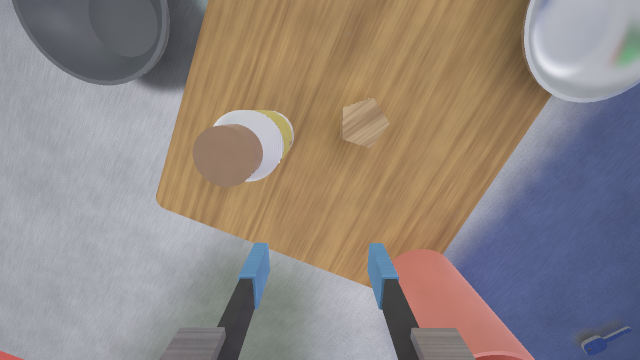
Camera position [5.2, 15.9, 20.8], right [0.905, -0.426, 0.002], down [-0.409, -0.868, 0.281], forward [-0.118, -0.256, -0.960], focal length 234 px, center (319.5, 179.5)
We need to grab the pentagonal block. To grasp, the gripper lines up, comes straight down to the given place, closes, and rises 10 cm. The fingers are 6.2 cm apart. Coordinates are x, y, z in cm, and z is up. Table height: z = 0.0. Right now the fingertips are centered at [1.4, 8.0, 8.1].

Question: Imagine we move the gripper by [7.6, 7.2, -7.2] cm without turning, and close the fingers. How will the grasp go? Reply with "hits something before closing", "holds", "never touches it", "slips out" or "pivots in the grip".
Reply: holds

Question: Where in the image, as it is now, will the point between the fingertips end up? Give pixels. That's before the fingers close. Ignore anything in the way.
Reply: [366, 99]

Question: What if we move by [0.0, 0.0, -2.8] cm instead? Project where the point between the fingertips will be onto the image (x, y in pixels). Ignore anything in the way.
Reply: [318, 234]

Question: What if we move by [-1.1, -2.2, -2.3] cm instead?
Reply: [317, 267]

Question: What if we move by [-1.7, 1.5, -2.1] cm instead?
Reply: [287, 232]

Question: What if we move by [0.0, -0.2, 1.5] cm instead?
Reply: [319, 275]

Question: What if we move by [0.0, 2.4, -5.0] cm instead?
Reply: [305, 196]

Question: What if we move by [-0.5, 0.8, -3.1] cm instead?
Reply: [307, 227]

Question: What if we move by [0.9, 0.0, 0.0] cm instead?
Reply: [331, 251]
